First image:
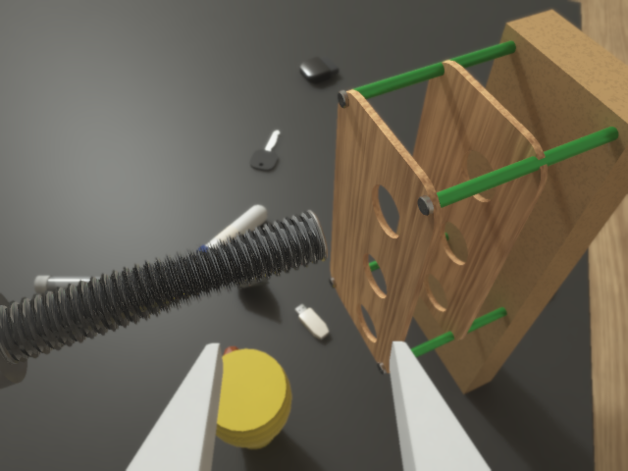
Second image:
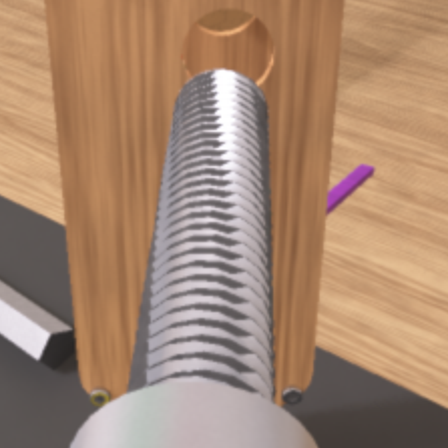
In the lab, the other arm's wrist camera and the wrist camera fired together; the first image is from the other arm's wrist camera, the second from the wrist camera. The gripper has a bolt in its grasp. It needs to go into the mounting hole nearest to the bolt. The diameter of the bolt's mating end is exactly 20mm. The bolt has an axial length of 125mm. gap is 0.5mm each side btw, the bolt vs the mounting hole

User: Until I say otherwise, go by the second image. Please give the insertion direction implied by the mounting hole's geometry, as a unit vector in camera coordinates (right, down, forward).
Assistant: [-0.02, -0.58, 0.81]
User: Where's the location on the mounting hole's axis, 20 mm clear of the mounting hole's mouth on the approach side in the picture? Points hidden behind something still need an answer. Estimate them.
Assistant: (231, 89)
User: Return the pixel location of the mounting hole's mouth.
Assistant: (228, 54)
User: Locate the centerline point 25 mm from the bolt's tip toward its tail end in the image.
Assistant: (217, 167)
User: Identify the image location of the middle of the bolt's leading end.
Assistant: (220, 111)
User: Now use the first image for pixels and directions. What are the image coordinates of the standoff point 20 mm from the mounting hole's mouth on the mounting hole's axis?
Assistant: (337, 230)
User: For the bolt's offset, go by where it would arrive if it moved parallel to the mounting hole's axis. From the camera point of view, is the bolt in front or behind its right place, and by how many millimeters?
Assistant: Behind, 3.3 mm
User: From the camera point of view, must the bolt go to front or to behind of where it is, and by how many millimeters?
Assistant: To front, 3.3 mm
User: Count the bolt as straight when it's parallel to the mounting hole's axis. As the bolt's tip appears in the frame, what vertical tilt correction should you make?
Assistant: Tip tilted up
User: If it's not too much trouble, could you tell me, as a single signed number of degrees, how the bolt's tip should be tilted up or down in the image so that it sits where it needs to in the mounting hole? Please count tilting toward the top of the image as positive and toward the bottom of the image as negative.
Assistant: +3°
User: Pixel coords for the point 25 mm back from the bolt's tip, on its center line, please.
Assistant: (251, 256)
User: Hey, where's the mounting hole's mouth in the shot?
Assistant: (385, 211)
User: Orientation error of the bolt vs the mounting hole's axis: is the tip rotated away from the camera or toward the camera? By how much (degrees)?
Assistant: toward, 2°
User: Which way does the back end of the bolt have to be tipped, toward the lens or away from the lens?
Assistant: Toward the lens
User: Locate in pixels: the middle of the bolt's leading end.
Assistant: (318, 235)
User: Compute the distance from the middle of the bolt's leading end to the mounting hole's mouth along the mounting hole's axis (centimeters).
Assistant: 2.63 cm
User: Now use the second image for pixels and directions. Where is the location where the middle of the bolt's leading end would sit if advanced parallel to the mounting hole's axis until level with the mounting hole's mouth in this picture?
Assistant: (217, 64)
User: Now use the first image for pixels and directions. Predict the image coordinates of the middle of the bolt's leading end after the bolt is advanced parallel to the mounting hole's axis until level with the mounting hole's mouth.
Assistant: (381, 211)
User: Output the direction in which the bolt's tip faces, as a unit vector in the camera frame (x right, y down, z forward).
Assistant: [0.93, -0.30, 0.22]
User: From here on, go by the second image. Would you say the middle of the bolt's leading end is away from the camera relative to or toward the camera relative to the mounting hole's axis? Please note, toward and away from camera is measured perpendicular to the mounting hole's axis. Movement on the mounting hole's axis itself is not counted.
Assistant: away
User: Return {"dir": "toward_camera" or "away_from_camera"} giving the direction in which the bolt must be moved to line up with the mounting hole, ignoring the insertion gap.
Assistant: {"dir": "toward_camera"}
